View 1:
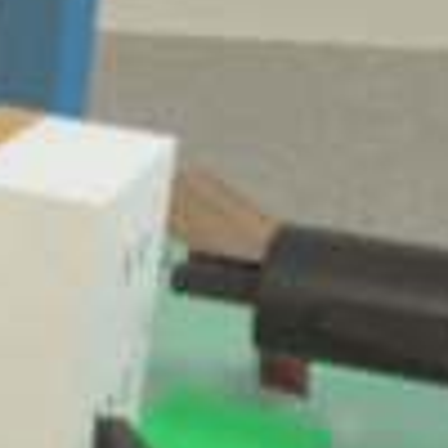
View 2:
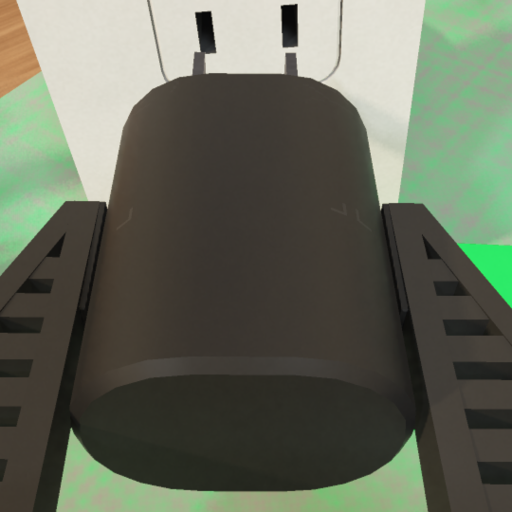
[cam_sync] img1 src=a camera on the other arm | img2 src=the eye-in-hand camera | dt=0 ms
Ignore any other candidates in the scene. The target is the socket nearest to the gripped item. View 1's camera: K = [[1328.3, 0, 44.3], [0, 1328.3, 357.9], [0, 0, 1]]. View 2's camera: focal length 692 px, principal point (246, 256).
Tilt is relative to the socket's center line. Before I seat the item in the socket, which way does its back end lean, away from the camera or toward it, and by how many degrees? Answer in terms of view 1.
Toward the camera, by 2 degrees.
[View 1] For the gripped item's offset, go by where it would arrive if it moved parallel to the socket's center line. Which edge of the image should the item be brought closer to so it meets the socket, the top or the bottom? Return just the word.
top
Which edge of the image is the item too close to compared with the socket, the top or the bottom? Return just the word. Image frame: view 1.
bottom
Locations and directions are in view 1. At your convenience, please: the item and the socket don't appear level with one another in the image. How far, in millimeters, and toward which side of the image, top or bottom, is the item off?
Toward the bottom, 1 mm
